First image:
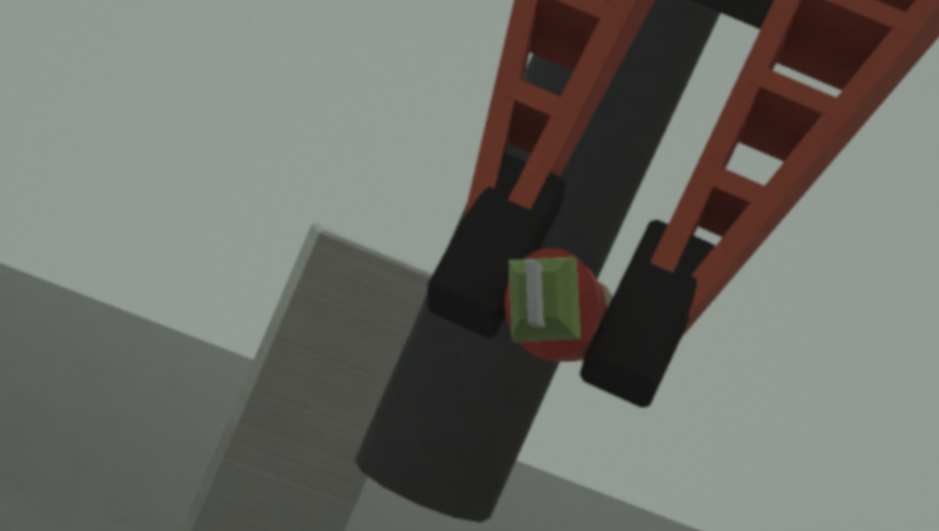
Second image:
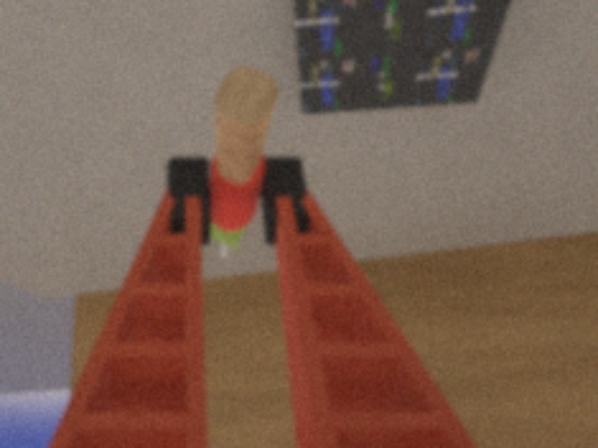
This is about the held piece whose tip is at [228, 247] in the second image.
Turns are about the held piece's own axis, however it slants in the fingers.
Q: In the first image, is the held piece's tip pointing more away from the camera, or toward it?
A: Toward

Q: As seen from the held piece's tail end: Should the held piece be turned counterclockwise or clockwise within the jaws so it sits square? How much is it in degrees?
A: Counterclockwise, 27°

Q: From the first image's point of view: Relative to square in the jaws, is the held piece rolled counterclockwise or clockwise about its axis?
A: Counterclockwise
